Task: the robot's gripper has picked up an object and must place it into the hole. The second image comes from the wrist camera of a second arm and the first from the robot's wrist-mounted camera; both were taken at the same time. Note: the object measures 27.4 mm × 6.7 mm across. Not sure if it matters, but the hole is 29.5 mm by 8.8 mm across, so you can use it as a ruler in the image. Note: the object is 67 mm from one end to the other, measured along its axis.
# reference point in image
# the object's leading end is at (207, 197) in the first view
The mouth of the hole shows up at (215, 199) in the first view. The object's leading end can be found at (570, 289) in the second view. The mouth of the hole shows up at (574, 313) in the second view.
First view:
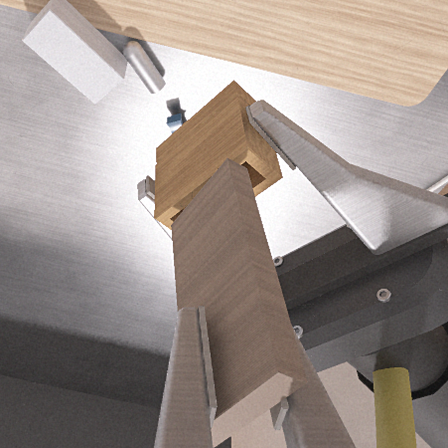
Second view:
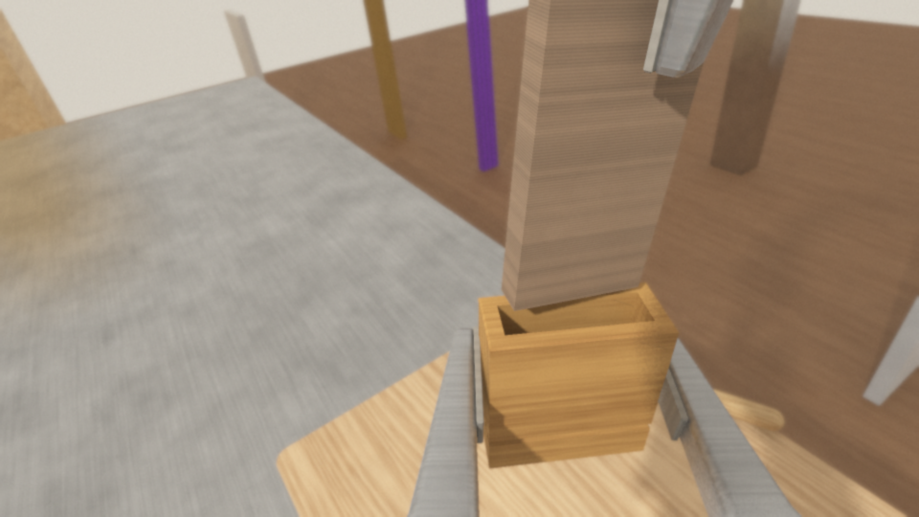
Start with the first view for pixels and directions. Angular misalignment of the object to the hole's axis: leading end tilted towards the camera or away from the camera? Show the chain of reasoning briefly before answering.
If it were straight, the object would be seen about 40° from end-on
It's seen about 38° from end-on
Its rear end leans 40 - 38 = 2° towards the camera, so its leading end points away from the camera
Answer: Away

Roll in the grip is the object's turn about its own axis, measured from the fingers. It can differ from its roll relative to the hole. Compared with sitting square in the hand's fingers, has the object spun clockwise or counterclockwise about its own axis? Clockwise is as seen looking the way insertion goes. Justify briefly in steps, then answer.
Across its leading end, its midline runs from (197, 192) to (216, 202)
Square in the fingers, that would run from (195, 197) to (219, 197)
So it's rolled about 30° clockwise
Answer: Clockwise

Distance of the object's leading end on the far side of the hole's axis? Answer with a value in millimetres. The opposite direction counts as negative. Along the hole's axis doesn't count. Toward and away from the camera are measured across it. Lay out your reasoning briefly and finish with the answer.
The first view: leading end at (207, 197), hole at (215, 199)
The second view: leading end at (570, 289), hole at (574, 313)
Let g be the gap along the axis, d the offset away from the first view's camera, and s the offset to the right in the first view
s ≈ -2.4 mm
In the first view it looks -0.9 mm out along the axis: 0.64 g + 0.77 d + 0.01 s = -0.9
In the second view it looks 4.6 mm out along the axis: 0.76 g - 0.63 d - 0.18 s = 4.6
Solving: g = 2.7 mm, d = -3.4 mm
Answer: -3.4

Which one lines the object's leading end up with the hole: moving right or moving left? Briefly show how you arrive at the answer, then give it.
Leading end at (207, 197), hole at (215, 199)
Gap along the axis ≈ 2.7 mm
Pushed straight in, it lands at (206, 191)
Its miss has a component of 8.4 px left
Scale that way ≈ 3.49 px/mm
Offset = 8.4 / 3.49 = 2.4 mm
Answer: Right

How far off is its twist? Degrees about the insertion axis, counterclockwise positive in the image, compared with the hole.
+12

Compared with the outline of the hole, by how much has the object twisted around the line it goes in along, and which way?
Anticlockwise, 12°.

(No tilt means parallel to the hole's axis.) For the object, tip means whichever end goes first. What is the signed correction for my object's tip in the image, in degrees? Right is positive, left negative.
3°

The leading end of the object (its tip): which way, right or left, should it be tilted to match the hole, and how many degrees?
Right, 3°
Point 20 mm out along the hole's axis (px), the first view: (221, 248)
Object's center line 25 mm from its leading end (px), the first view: (217, 258)
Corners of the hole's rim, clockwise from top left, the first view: (169, 218), (245, 161), (266, 178), (189, 233)
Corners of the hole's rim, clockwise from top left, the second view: (496, 305), (637, 292), (655, 320), (504, 335)
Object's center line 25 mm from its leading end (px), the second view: (592, 176)
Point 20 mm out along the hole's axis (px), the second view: (585, 227)
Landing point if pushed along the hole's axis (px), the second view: (569, 299)
